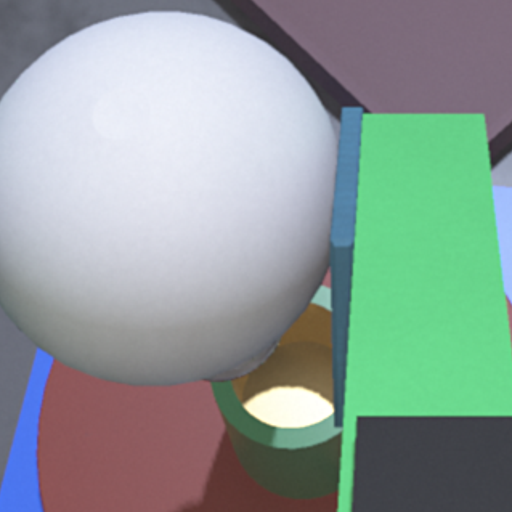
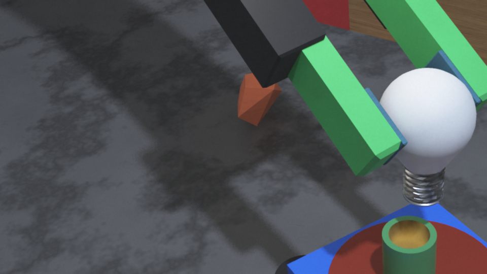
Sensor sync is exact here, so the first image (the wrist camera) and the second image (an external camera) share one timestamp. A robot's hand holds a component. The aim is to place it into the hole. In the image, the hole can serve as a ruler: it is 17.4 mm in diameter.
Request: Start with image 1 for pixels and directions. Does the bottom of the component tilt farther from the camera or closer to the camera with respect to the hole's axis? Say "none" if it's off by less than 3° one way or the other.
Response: none
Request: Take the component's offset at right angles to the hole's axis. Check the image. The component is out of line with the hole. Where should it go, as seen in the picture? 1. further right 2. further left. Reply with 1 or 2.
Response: 1
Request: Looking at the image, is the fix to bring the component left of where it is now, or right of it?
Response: The fix is to bring it right.
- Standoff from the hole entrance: 0.018 m
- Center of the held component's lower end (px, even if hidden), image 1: [222, 317]
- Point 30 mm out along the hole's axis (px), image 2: [409, 180]
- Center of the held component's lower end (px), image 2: [422, 194]
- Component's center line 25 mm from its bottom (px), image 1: [186, 244]
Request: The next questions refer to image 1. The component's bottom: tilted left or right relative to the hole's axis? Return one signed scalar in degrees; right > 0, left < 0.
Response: 3.1
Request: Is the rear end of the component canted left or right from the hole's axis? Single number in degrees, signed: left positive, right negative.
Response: 3.1
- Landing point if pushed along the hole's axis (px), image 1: [236, 362]
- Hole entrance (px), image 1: [293, 362]
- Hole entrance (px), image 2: [409, 234]
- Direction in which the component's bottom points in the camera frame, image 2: [0.10, 0.83, 0.55]
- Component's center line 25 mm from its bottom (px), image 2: [424, 145]
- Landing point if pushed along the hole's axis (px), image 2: [422, 225]
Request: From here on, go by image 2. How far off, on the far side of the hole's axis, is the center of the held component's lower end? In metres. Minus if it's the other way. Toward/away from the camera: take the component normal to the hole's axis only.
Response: 0.006
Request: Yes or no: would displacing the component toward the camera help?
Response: Yes
